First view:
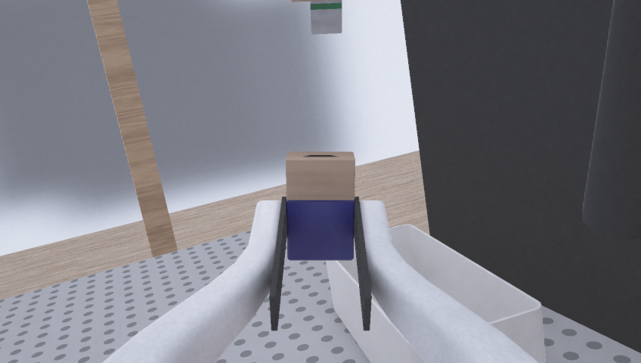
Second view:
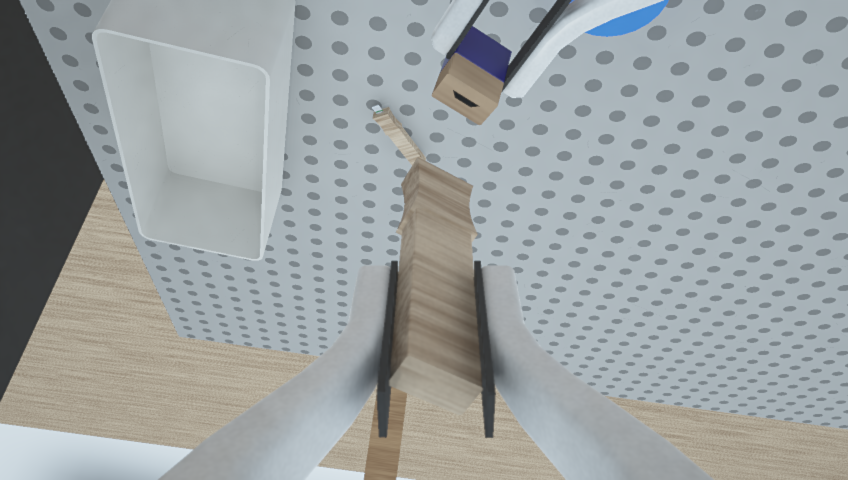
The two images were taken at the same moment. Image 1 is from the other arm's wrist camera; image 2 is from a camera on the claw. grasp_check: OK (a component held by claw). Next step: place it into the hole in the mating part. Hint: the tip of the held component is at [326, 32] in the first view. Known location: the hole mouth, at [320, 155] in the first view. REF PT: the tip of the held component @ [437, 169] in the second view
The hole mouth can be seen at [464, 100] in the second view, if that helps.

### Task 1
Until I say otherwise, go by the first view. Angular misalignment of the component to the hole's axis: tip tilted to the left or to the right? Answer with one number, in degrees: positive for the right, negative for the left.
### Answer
1
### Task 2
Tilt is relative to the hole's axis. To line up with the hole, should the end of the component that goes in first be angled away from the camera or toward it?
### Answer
toward
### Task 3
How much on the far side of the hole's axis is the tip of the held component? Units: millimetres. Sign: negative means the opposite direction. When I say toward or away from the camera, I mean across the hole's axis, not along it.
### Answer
0.1
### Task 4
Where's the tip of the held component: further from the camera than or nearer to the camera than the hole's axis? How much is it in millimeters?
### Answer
0.1 mm further
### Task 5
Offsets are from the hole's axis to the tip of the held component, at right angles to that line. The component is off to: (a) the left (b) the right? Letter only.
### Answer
b
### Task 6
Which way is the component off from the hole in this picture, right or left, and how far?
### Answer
Right, 1.3 mm
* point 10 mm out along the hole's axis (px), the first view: [320, 112]
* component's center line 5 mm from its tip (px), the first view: [326, 9]
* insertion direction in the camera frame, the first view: [0.00, 0.96, 0.27]
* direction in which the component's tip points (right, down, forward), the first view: [0.02, 0.80, 0.61]
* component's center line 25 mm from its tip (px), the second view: [436, 223]
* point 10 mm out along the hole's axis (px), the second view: [456, 125]
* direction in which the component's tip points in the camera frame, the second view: [0.02, -0.52, 0.85]
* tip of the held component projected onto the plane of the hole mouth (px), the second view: [460, 97]
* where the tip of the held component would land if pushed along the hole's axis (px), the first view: [326, 155]
